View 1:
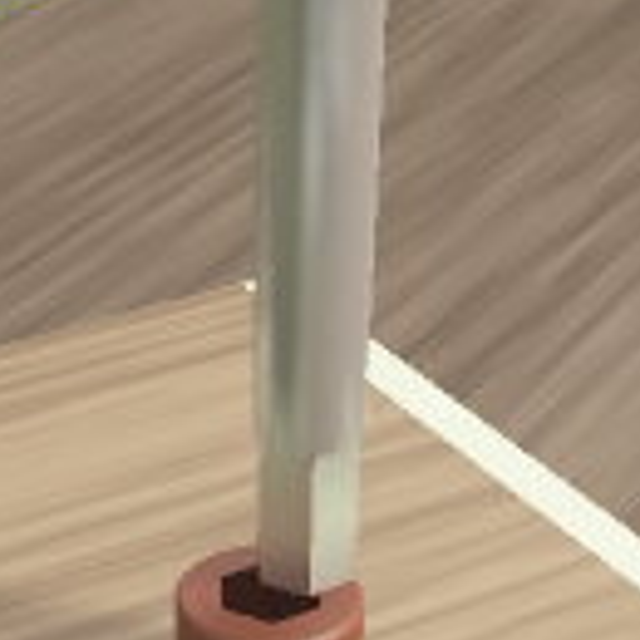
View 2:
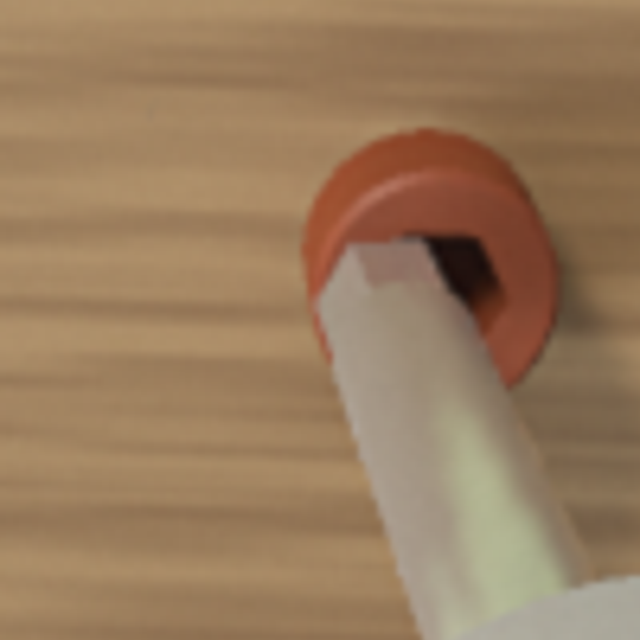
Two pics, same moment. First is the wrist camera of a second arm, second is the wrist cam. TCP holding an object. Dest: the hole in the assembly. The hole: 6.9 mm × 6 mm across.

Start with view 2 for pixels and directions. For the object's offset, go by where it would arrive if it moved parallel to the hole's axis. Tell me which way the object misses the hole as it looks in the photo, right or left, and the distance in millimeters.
Left, 2 millimeters
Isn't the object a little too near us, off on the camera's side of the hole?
Yes
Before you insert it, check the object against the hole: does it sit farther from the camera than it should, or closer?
Closer
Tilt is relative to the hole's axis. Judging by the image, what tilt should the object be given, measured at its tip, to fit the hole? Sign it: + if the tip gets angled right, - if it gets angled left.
2°
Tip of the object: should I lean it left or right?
Right.
